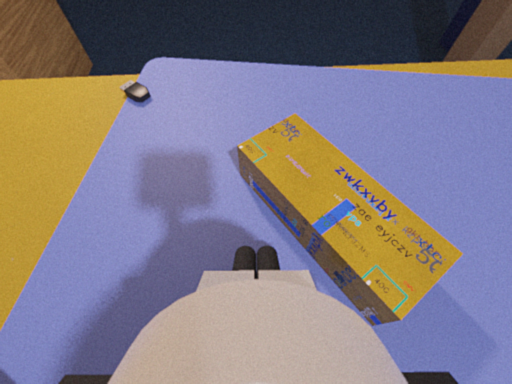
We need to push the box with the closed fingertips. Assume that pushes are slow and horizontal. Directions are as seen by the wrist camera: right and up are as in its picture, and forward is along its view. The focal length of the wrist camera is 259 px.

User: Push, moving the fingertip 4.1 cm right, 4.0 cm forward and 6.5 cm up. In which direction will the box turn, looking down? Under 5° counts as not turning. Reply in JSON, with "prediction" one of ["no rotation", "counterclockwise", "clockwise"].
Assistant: {"prediction": "clockwise"}

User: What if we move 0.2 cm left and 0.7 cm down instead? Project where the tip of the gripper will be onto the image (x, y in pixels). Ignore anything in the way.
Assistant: [252, 270]

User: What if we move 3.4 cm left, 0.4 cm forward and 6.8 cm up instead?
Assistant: [203, 154]
